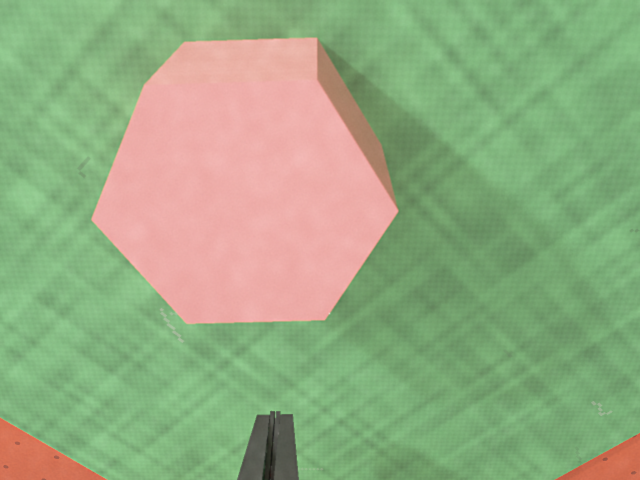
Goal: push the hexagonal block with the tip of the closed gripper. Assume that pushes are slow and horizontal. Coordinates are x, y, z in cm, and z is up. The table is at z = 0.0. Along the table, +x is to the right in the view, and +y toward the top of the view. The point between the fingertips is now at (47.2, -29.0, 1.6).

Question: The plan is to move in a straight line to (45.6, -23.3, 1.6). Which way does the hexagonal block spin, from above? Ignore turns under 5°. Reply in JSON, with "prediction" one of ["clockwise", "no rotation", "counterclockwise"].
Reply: {"prediction": "clockwise"}

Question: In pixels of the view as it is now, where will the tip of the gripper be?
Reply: (177, 211)
